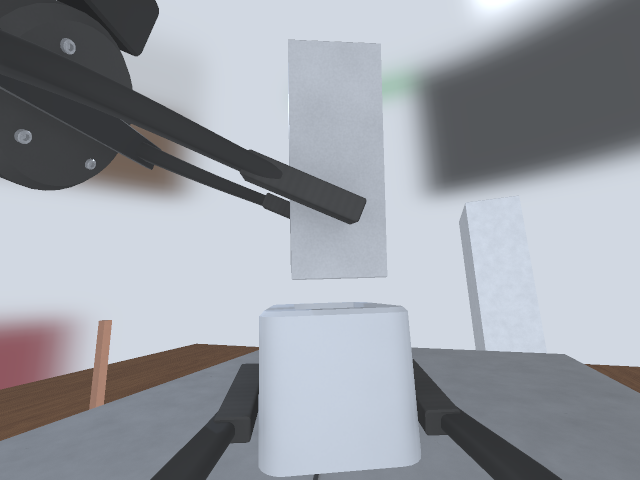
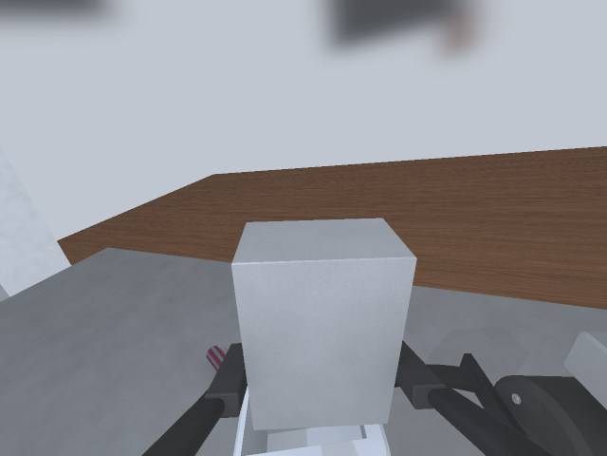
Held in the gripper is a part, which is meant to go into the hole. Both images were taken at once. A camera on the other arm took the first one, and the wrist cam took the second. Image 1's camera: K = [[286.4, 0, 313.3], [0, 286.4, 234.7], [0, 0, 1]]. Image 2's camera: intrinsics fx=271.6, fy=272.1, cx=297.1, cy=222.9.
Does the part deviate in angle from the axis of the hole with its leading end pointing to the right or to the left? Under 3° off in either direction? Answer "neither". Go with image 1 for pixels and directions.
neither

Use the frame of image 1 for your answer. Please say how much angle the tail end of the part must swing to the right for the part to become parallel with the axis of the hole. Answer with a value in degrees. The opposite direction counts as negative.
-1

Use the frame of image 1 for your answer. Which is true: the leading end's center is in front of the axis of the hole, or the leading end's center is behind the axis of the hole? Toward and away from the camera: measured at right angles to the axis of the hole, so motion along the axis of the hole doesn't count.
in front

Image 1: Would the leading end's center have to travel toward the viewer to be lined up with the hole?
no

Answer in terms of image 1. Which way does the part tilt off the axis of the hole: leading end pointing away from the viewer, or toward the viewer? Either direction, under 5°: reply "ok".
away

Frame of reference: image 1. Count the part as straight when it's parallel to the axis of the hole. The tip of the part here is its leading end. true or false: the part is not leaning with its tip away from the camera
false
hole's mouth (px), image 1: (330, 304)
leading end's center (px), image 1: (328, 271)
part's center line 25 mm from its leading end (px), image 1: (327, 214)
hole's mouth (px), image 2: (301, 409)
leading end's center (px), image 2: (317, 390)
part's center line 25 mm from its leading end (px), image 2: (317, 352)
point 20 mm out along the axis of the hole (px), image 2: (294, 383)
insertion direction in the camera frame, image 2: [0.18, 0.90, 0.39]
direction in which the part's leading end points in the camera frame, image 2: [0.02, 0.92, 0.40]
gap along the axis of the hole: 14.6 mm
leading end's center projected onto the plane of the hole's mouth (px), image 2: (321, 409)
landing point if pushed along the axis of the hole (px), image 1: (330, 305)

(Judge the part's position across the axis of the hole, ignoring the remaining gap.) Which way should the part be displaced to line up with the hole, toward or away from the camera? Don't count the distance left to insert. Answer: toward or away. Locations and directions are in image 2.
away
